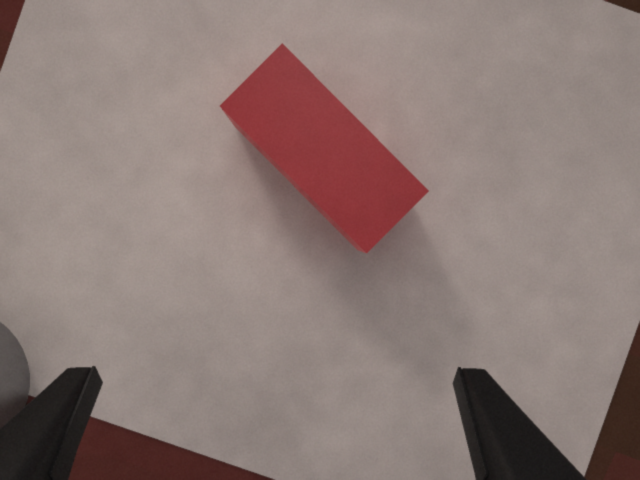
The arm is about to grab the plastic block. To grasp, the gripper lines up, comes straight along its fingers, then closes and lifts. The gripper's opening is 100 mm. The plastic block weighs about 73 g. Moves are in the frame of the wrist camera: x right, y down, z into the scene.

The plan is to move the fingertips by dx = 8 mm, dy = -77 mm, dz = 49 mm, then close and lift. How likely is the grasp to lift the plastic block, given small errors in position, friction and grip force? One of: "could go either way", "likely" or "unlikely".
likely

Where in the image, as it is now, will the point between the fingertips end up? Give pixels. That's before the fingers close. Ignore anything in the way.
(309, 137)

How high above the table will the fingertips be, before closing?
21 mm
